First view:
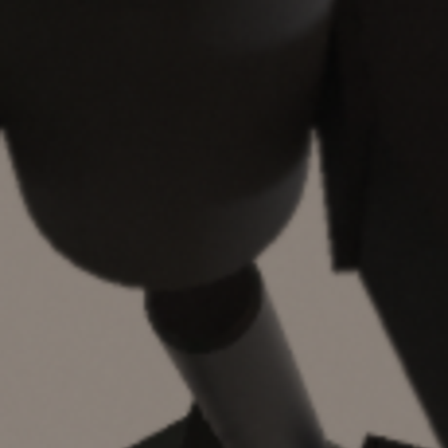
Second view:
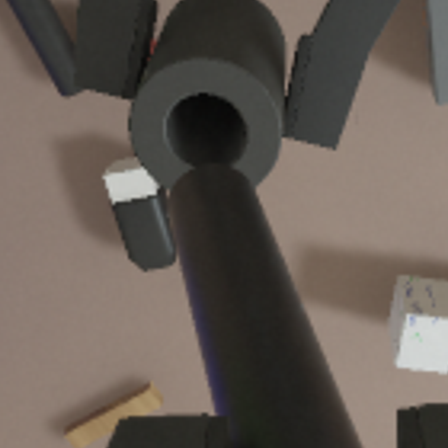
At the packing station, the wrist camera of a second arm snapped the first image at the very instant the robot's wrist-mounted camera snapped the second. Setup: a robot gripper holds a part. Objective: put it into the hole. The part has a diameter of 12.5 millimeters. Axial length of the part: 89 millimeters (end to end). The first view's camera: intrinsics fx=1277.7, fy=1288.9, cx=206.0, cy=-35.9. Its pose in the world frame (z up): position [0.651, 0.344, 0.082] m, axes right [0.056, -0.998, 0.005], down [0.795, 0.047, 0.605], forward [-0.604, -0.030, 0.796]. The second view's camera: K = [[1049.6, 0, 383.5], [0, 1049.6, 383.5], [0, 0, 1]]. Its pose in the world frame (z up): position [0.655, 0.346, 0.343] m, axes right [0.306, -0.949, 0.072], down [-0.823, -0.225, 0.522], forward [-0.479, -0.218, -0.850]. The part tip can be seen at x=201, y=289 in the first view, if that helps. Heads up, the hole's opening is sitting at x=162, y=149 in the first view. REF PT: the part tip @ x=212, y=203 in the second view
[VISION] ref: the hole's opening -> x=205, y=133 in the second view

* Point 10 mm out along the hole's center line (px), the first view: x=166, y=199
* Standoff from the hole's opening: 29 mm

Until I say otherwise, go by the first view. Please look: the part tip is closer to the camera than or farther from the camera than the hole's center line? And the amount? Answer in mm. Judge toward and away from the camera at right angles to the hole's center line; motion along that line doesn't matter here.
2 mm closer

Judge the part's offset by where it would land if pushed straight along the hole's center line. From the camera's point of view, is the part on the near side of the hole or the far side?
The near side.
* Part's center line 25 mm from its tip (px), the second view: x=239, y=287
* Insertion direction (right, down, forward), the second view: [-0.06, -0.56, 0.82]

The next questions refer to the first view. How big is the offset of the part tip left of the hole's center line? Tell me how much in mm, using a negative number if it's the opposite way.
-3

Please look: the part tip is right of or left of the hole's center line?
Right
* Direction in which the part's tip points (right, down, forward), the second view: [-0.26, -0.54, 0.80]
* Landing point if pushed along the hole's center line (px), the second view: x=225, y=128
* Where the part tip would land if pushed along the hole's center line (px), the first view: x=198, y=165

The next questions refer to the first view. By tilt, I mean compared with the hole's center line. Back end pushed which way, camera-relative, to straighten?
Away from the camera.

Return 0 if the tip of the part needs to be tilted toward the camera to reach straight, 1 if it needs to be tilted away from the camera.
0
